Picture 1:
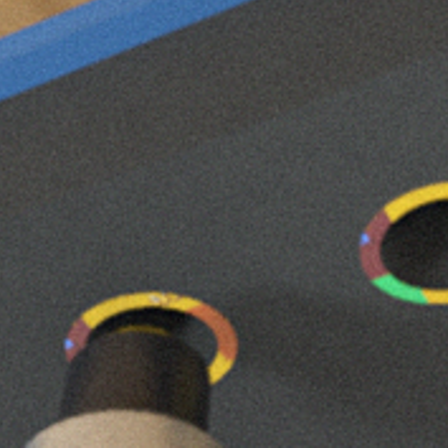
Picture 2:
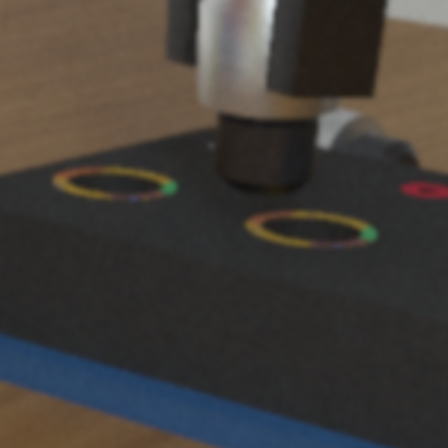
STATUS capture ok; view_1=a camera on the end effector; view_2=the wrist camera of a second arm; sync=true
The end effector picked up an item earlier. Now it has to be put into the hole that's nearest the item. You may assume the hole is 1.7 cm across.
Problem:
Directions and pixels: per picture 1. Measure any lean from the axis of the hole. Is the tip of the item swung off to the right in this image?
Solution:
Yes.
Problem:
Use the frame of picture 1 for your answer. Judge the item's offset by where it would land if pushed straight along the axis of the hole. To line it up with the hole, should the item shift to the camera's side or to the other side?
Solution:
the other side
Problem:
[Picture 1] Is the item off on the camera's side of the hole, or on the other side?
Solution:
the camera's side
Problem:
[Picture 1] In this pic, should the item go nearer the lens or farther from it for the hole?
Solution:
Farther
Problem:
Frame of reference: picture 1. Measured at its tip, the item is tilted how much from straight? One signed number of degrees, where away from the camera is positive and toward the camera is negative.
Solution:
+2°
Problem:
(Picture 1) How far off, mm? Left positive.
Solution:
1.2 mm
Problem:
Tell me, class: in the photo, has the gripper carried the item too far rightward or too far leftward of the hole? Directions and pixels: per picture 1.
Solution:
It has carried it too far leftward.
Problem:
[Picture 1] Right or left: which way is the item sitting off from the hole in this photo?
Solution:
left
